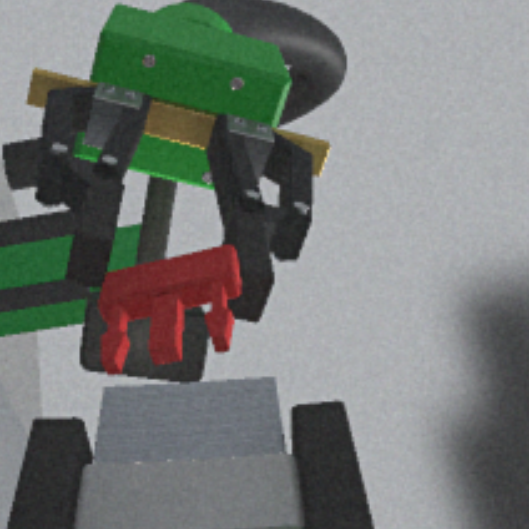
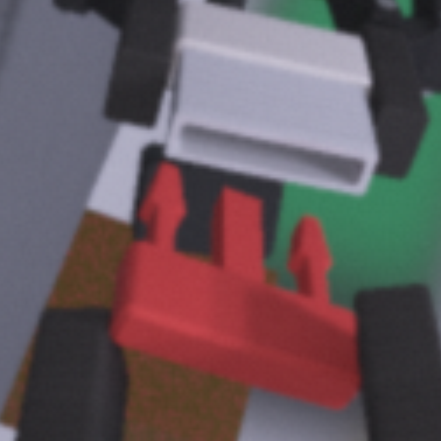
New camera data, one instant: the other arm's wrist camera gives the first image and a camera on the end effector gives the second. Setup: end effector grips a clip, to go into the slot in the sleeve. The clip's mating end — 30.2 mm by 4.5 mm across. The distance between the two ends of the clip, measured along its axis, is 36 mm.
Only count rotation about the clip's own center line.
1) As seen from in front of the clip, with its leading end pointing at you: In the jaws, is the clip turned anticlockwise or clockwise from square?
Anticlockwise

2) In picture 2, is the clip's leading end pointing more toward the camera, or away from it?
Away

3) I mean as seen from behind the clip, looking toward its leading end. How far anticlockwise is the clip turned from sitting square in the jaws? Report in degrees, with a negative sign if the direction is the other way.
-30.4

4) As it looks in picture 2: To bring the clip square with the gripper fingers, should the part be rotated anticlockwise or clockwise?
Anticlockwise
